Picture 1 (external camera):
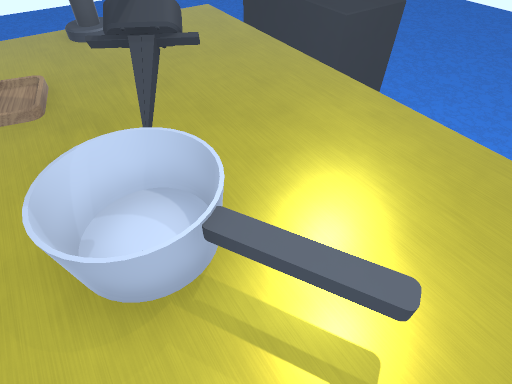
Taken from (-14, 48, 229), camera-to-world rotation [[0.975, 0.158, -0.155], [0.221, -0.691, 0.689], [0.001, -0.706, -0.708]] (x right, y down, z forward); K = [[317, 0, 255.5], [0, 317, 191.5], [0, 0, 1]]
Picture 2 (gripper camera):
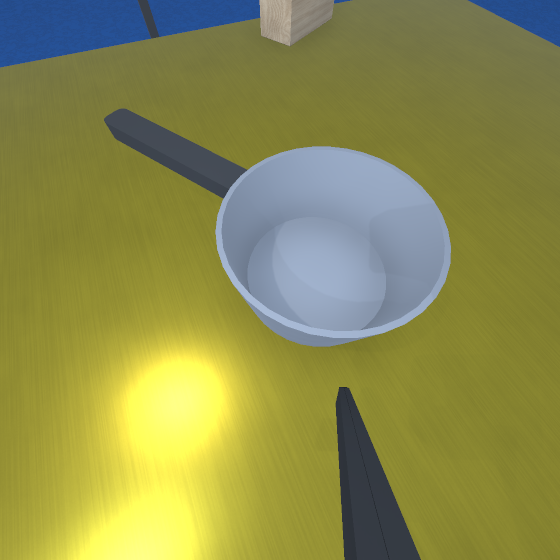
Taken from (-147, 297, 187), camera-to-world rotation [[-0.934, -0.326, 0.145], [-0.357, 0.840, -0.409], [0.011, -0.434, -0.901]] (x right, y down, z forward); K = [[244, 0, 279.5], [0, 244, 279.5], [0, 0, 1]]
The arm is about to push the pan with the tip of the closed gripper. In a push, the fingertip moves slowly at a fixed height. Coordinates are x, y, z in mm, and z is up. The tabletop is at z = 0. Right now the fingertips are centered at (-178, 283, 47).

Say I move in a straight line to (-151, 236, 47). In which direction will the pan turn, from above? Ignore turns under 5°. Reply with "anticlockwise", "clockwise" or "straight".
straight

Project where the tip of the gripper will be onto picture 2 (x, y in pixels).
(317, 297)
